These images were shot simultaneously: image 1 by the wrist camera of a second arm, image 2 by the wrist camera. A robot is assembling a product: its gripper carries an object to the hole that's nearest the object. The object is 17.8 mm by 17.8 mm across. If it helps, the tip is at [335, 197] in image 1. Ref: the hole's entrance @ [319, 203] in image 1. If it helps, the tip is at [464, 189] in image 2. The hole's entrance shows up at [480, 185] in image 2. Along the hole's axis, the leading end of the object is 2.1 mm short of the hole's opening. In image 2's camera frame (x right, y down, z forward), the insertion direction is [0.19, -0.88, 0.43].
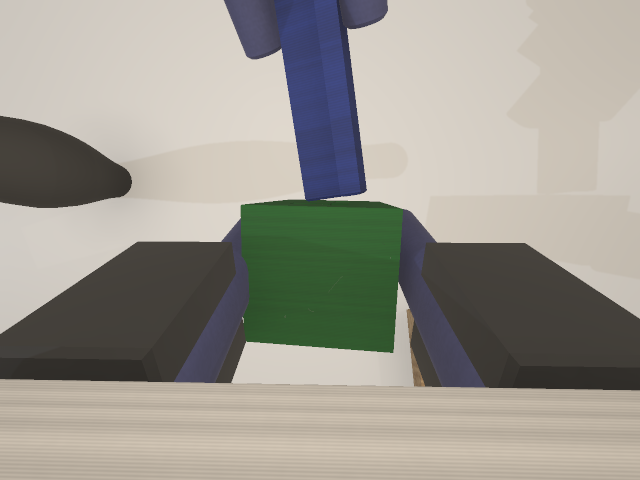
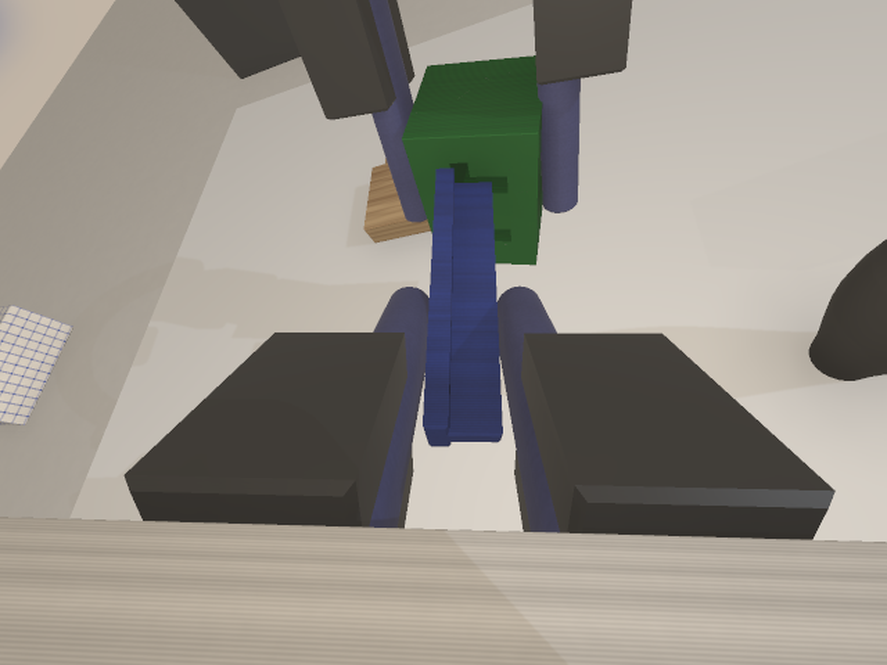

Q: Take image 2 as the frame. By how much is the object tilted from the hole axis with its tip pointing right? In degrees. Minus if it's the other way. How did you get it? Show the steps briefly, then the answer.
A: Tip at [464, 189]
50 mm back along its center line: [464, 318]
If it were straight, that would be at [434, 319]
The difference has a component of 28.4 px right
At about 3.62 px/mm, that's 28.4 / 3.62 = 7.8 mm
Its tail end leans asin(7.8 / 50) = 9° that way, so its tip points left
Final answer: -9
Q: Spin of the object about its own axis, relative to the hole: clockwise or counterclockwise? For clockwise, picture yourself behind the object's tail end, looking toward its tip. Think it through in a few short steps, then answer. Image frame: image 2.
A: Across its tip, its midline runs from [439, 189] to [489, 188]
Matched to the hole, that would run from [440, 192] to [489, 186]
So it's rolled about 8° clockwise
Final answer: Clockwise
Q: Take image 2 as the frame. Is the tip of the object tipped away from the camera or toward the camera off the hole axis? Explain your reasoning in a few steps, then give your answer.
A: If it were straight, the object would be seen about 45° from end-on
It's seen about 41° from end-on
Its tail end leans 45 - 41 = 4° toward the camera, so its tip points away from the camera
Final answer: Away
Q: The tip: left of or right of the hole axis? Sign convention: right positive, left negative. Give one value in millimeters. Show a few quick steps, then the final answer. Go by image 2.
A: Tip at [464, 189], hole at [480, 185]
Gap along the axis ≈ 2.1 mm
Pushed straight in, it lands at [465, 184]
Its miss has a component of 14.7 px left
Scale that way ≈ 2.99 px/mm
Offset = 14.7 / 2.99 = 4.9 mm
Final answer: -4.9
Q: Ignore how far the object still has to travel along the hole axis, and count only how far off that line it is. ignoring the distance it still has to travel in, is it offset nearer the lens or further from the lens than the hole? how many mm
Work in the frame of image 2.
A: further from the lens, 1.2 mm
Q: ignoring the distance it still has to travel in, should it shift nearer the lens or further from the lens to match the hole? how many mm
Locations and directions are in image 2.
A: nearer the lens, 1.2 mm
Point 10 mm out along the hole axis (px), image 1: [320, 171]
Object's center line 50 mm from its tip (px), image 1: [310, 20]
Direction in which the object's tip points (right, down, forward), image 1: [0.15, 0.98, 0.16]
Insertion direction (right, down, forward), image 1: [-0.02, 0.99, 0.16]
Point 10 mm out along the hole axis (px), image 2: [475, 207]
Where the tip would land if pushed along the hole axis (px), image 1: [335, 204]
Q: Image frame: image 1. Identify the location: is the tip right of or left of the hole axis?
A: Right
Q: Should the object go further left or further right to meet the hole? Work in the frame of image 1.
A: left
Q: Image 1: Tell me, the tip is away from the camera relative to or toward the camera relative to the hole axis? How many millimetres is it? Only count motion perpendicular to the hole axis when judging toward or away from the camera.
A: Toward, 0.7 mm
